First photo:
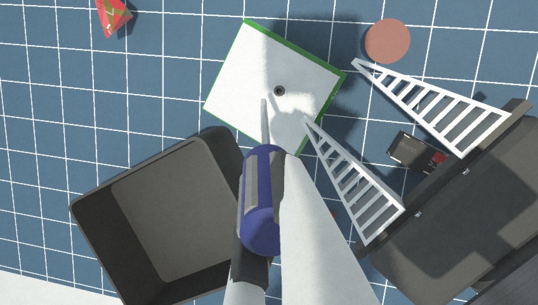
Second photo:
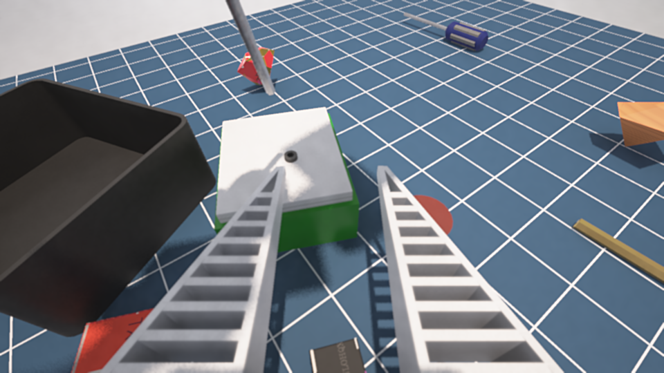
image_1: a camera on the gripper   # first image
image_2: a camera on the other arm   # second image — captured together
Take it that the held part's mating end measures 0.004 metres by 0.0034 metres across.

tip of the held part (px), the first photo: [263, 101]
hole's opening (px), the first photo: [278, 91]
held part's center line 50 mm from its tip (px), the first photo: [265, 142]
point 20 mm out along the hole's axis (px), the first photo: [272, 93]
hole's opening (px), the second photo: [290, 154]
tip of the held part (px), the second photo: [271, 91]
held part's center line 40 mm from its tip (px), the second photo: [235, 8]
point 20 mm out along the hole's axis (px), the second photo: [284, 124]
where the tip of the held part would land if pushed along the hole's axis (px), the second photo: [284, 156]
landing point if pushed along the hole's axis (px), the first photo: [277, 96]

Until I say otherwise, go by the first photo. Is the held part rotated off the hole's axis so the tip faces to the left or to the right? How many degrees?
left, 15°

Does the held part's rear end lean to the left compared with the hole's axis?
no

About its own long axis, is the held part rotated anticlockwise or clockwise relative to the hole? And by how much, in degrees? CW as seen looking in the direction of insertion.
Can't tell exactly from this view: somewhere between 18° clockwise and 22° anticlockwise. A closer look or another angle would help.

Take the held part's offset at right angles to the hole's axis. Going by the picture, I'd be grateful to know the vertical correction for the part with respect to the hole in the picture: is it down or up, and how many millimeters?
Up, 3.3 mm

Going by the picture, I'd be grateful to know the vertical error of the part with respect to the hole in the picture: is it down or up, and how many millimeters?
Down, 3.3 mm

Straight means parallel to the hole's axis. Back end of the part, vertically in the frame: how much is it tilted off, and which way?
16°, down

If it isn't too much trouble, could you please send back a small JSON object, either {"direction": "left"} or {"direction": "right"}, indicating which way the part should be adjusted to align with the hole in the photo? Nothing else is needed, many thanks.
{"direction": "right"}

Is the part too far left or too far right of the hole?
left

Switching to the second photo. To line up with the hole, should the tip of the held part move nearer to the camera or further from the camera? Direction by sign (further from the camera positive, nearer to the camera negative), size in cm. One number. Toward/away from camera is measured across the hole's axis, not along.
0.06

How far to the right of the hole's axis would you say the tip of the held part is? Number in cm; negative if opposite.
-0.34
